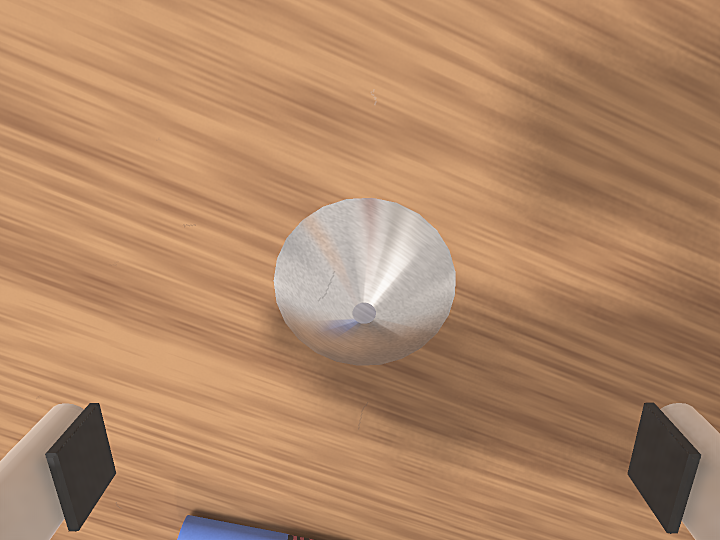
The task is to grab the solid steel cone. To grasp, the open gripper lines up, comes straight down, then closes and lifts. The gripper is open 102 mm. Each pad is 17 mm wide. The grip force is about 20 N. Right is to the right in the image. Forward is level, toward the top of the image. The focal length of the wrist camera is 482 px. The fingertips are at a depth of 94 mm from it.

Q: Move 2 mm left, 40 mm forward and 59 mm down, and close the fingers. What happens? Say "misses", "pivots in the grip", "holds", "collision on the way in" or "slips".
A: misses

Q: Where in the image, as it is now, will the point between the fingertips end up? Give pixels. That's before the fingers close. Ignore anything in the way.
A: (363, 179)

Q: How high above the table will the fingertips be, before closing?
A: 8 mm
